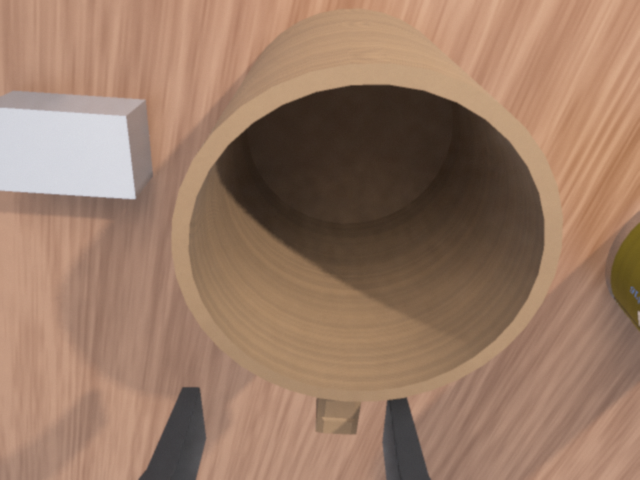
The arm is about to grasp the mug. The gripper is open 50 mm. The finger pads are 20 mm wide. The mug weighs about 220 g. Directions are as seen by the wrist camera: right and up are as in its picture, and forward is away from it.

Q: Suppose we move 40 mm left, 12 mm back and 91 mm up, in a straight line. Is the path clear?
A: No

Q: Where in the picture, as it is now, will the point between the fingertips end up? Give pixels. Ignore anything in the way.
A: [132, 70]
